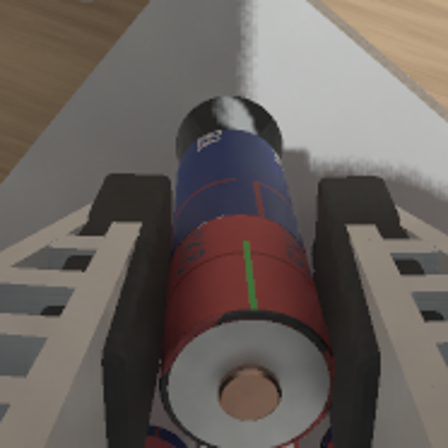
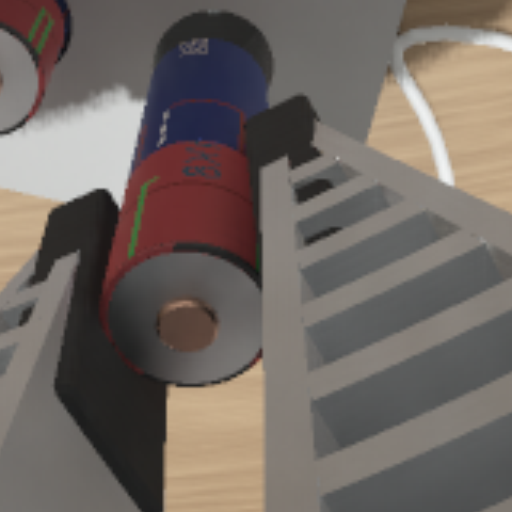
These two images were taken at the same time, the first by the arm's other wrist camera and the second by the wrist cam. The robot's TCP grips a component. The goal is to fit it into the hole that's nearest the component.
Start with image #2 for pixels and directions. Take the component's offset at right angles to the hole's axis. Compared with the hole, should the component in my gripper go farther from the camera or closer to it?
It should go farther from the camera.

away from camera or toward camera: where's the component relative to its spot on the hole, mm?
toward camera, 0.6 mm

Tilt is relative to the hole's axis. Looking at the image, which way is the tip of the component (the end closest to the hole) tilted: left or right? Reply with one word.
right

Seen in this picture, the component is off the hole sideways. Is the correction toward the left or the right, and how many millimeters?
Toward the right, 0.7 mm
